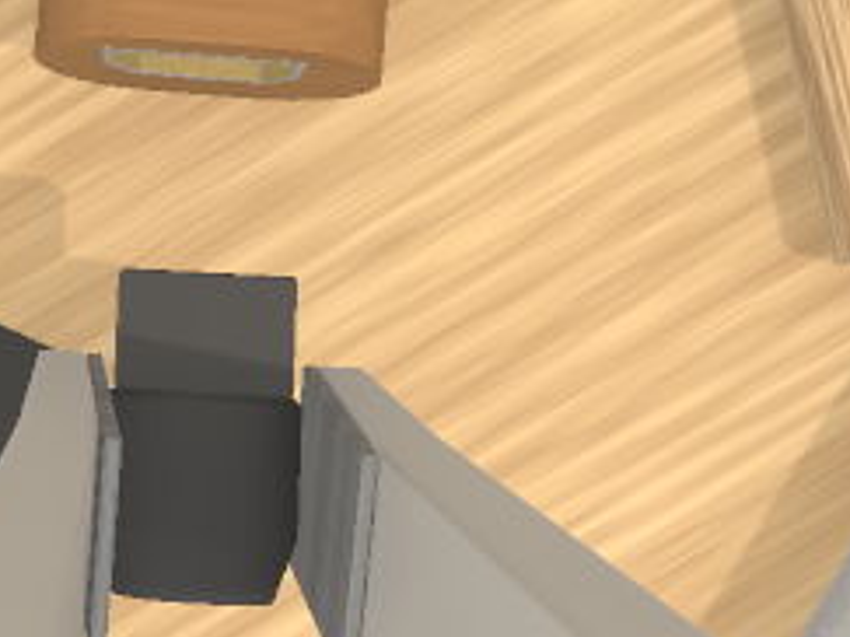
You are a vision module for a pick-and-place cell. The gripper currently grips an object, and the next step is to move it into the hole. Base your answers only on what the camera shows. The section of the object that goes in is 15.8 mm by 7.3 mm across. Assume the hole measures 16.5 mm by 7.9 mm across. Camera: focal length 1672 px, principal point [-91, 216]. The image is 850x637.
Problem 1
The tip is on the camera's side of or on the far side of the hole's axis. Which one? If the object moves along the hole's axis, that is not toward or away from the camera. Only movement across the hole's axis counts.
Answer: far side
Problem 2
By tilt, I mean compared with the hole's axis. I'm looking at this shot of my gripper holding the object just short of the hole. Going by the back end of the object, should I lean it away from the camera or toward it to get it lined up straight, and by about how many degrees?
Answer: Toward the camera, 2.3°
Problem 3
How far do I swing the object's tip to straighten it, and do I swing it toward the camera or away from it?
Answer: 2.3°, away from the camera
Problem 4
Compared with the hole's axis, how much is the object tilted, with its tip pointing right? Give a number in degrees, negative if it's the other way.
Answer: -2.6
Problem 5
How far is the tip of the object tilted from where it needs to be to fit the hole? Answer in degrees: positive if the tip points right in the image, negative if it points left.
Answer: -2.6°
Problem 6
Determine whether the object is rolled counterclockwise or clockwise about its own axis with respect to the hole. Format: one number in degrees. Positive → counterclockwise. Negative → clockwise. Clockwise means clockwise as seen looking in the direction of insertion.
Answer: -4.8
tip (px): [204, 274]
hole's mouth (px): [201, 67]
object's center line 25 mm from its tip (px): [193, 546]
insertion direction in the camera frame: [0.11, -0.99, 0.12]
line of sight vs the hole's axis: 76.9°
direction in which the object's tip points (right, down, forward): [0.06, -0.99, 0.09]
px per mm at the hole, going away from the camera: 2.5
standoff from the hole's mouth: 18.5 mm
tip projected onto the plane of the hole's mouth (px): [221, 80]
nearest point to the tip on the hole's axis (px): [183, 267]
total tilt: 3.5°
